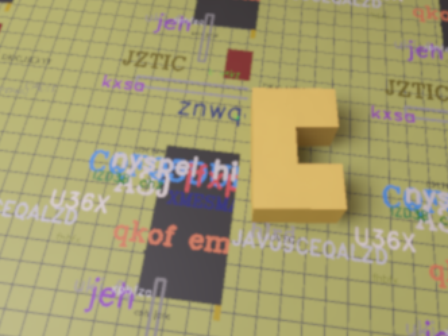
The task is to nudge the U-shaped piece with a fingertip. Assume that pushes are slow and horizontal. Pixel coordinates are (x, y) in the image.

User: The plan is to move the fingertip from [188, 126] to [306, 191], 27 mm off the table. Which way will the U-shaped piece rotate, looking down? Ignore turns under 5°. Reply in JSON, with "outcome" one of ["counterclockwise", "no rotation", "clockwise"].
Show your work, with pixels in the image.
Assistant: In the image, it goes mostly right.
The center of mass is at [290, 154]. Projected to the push's height, it's at [291, 148].
The push's line passes below the center of mass.
Pushing right, below the center of mass, turns it counterclockwise.
Answer: {"outcome": "counterclockwise"}
